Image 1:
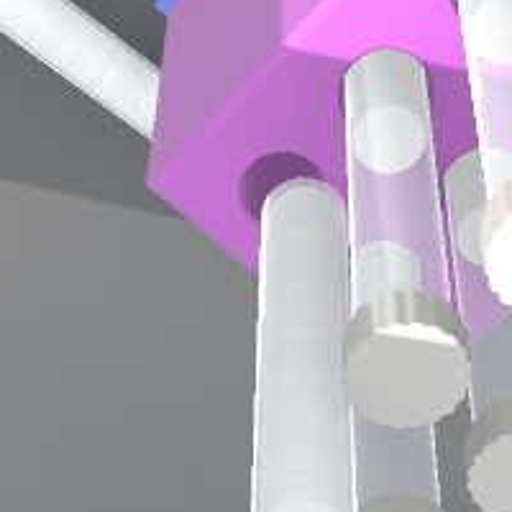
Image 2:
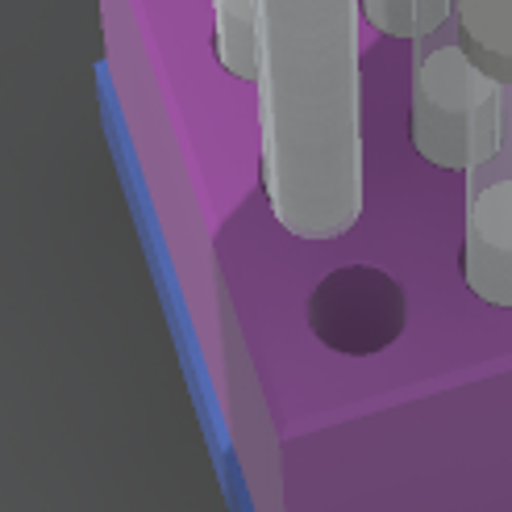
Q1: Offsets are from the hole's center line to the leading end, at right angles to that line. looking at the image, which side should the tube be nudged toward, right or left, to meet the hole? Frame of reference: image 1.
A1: left
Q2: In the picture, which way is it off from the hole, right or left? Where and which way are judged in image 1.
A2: right
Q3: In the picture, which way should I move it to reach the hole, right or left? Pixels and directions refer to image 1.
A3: left
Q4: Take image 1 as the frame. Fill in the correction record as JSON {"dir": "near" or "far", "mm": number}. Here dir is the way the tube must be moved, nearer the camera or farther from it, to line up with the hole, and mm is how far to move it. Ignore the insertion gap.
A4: {"dir": "far", "mm": 6.5}
